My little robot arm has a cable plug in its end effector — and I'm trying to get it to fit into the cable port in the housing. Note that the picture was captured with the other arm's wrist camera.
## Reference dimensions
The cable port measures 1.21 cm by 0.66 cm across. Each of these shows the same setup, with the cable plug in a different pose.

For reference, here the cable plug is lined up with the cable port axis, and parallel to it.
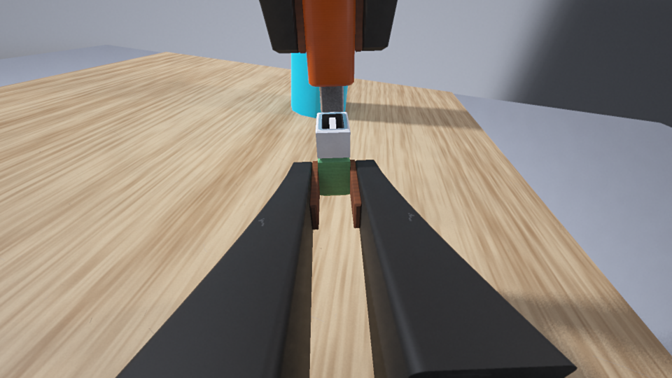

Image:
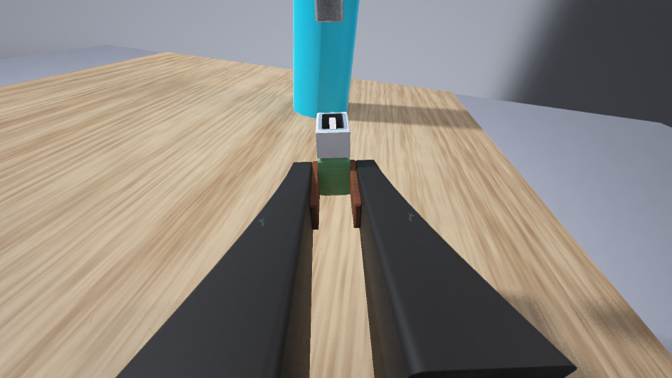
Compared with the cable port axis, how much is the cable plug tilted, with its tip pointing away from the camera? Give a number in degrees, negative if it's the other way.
0
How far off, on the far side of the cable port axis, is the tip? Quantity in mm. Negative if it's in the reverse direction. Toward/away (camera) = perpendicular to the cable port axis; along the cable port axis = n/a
0.0
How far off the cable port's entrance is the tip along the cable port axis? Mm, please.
26.1 mm

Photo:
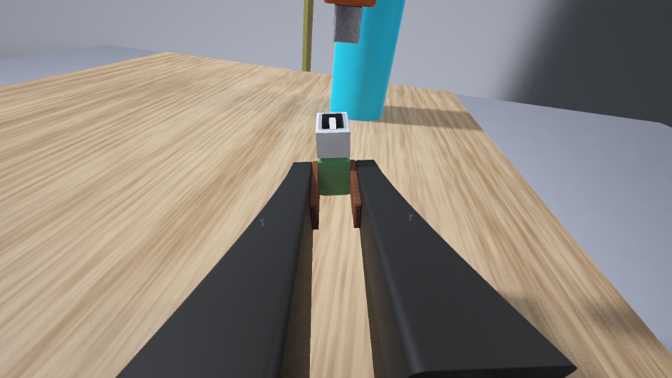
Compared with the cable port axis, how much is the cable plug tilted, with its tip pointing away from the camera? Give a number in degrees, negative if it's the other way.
0
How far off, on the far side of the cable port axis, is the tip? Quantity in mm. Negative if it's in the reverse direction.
0.4
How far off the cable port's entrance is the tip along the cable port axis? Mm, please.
21.7 mm

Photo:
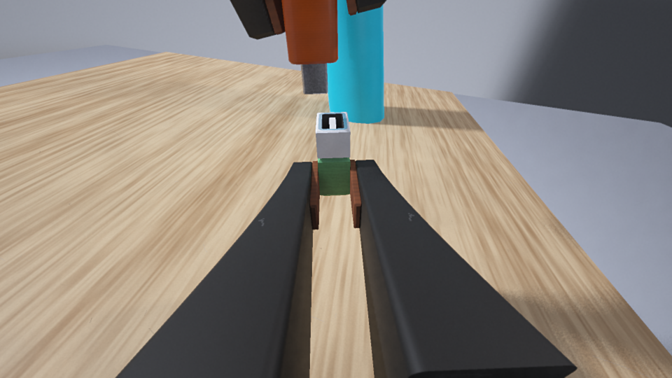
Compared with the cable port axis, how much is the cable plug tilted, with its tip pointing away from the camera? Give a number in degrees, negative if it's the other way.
0
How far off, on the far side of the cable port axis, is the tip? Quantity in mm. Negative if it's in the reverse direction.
-2.6
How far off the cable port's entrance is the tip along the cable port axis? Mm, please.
10.6 mm

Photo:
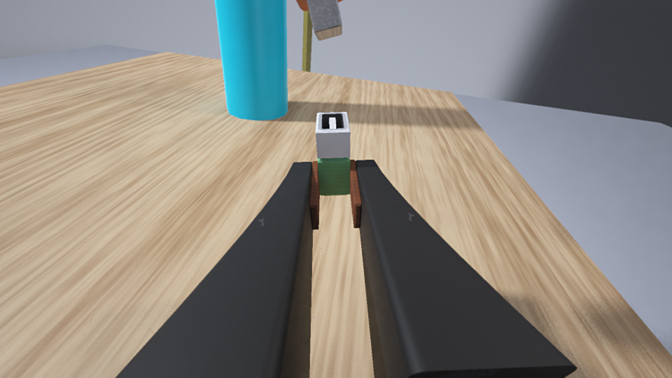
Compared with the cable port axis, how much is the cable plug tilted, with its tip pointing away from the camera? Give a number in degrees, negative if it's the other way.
-15
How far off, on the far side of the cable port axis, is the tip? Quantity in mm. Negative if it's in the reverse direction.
-5.1
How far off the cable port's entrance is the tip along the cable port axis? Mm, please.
23.6 mm

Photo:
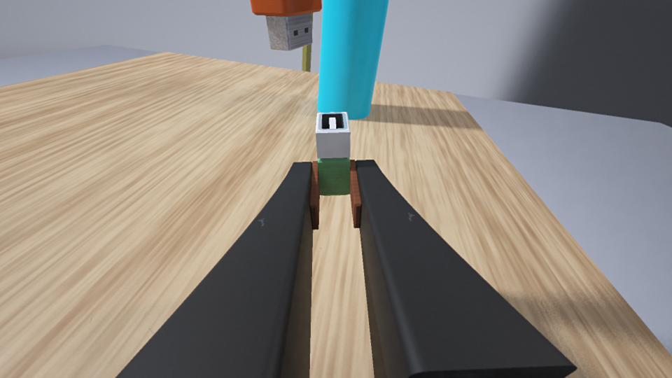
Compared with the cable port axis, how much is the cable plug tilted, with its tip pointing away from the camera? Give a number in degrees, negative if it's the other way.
1
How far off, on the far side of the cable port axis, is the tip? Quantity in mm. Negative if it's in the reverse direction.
3.9
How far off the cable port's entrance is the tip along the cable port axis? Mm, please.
20.1 mm

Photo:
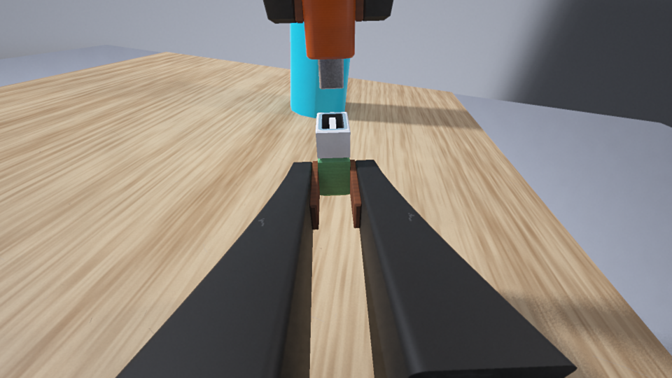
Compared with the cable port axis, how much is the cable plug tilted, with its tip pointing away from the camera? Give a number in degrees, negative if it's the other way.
0
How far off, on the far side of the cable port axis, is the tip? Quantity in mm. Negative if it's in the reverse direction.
0.1
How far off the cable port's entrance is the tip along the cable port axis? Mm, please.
11.1 mm

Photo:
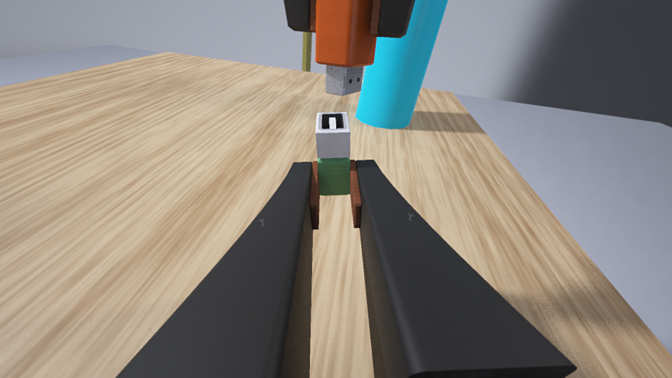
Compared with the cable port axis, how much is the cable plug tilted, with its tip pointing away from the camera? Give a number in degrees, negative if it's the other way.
-7
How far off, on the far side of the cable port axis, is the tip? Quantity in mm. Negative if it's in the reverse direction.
3.1
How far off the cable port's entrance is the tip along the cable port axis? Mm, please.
7.6 mm
